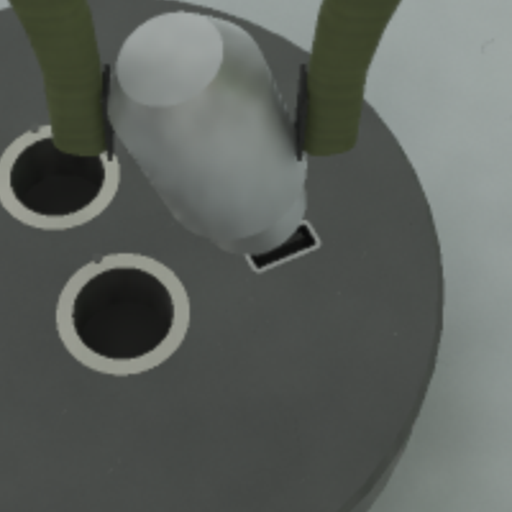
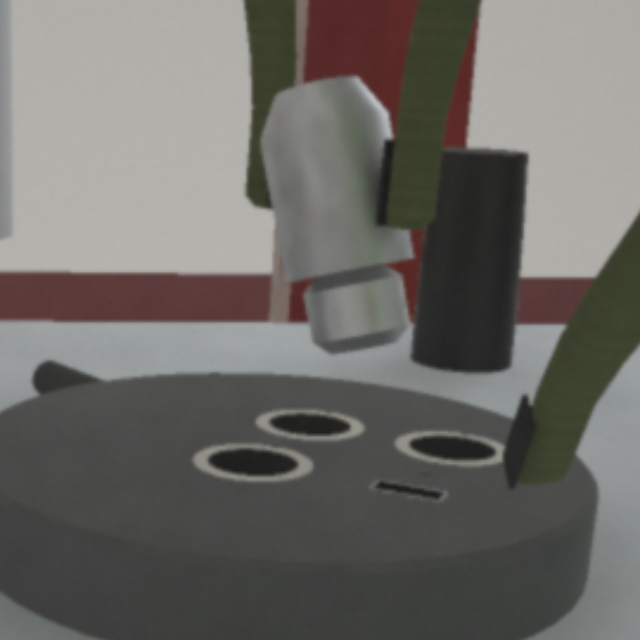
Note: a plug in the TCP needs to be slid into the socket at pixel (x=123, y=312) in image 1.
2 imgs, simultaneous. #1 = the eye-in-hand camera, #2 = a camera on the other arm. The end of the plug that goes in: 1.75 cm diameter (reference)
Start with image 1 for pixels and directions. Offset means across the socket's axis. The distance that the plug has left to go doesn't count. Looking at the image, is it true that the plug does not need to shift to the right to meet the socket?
Yes
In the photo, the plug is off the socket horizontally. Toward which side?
The right side
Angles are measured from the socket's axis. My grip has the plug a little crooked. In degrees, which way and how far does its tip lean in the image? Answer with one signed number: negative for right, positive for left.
-17°
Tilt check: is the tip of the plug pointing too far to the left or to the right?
right
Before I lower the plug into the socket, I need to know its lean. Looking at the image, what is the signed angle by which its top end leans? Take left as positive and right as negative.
17°
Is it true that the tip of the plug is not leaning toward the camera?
Yes
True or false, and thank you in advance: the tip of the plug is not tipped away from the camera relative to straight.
False
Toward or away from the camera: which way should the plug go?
Toward the camera
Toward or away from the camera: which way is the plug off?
Away from the camera
